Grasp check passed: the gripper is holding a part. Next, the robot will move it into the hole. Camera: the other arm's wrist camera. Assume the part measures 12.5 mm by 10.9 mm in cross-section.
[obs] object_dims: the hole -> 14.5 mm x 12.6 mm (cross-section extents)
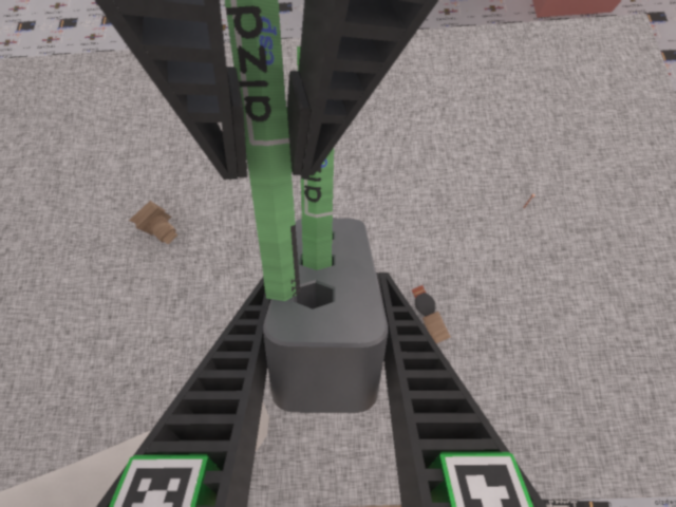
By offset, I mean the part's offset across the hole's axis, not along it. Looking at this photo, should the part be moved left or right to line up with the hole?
It should be moved right.
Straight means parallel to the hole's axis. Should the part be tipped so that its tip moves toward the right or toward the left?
Its tip should move toward the left.
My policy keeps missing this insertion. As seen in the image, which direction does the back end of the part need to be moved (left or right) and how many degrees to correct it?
Right, 2 degrees
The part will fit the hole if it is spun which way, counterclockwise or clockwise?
clockwise
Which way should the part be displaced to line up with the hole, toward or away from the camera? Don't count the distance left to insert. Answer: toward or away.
toward
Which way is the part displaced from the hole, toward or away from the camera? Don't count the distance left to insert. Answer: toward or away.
away
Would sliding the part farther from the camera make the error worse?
Yes
